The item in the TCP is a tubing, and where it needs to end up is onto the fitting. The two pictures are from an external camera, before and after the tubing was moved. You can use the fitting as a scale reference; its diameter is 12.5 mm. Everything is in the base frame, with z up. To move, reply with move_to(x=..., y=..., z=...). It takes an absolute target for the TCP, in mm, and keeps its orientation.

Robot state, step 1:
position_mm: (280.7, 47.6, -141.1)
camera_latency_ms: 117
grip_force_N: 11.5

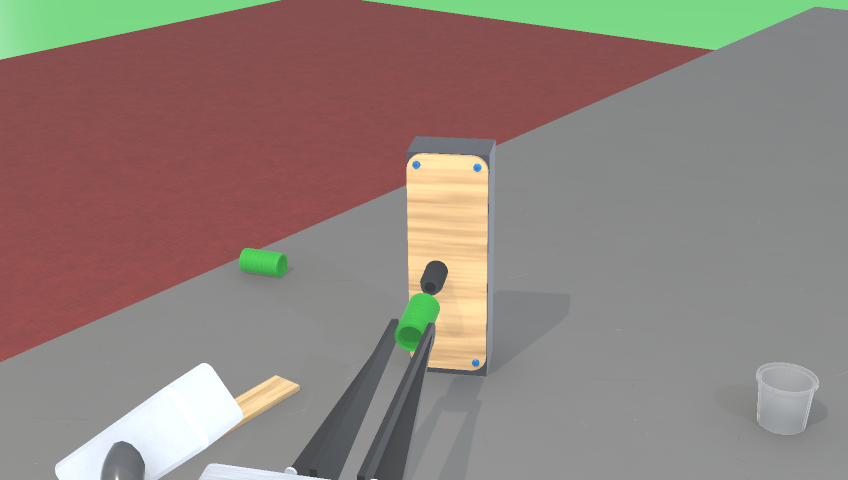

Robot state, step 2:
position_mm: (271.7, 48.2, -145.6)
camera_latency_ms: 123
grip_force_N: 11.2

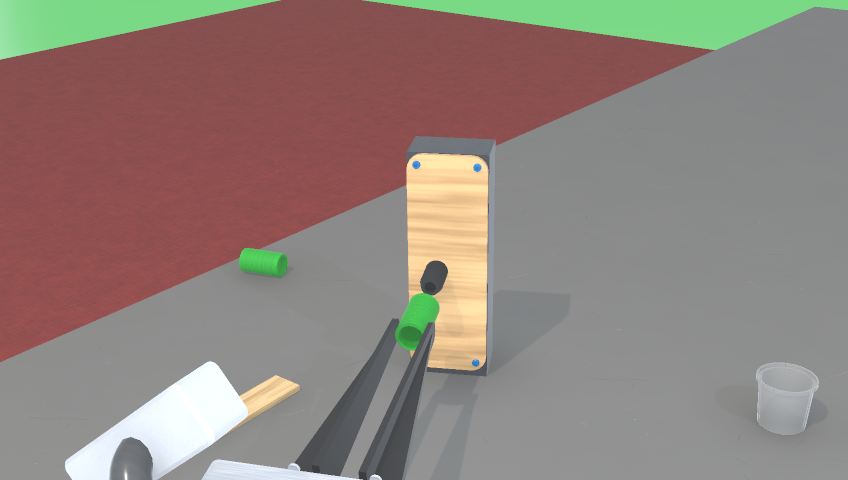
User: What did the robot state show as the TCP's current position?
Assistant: (271.7, 48.2, -145.6)

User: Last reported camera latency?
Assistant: 123 ms

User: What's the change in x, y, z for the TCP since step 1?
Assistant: (-9.0, 0.6, -4.5)
